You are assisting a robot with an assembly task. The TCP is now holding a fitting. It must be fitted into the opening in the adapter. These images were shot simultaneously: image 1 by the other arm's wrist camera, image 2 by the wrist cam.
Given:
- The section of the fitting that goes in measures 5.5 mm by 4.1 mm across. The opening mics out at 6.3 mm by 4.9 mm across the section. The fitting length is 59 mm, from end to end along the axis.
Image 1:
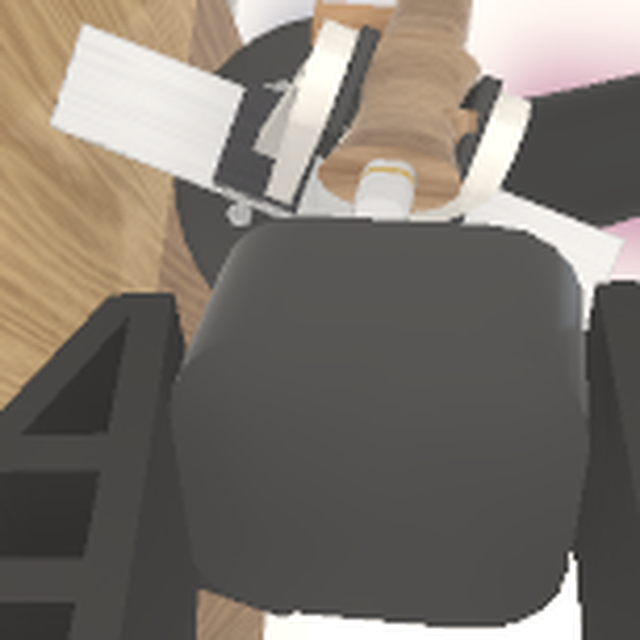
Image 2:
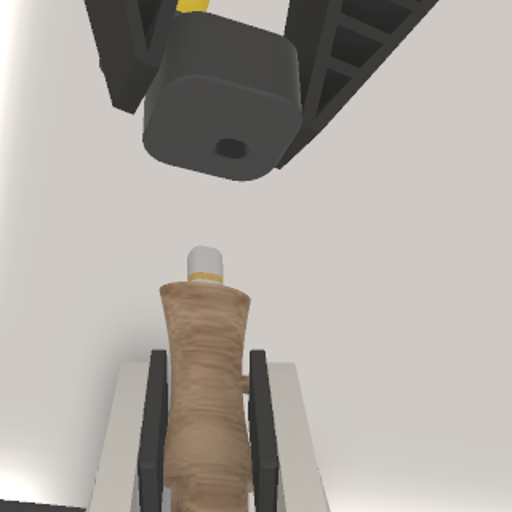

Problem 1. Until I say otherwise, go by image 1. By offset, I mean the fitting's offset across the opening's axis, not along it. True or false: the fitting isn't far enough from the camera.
False
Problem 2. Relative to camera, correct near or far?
Near
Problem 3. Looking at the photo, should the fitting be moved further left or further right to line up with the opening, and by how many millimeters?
Further right, 7 mm
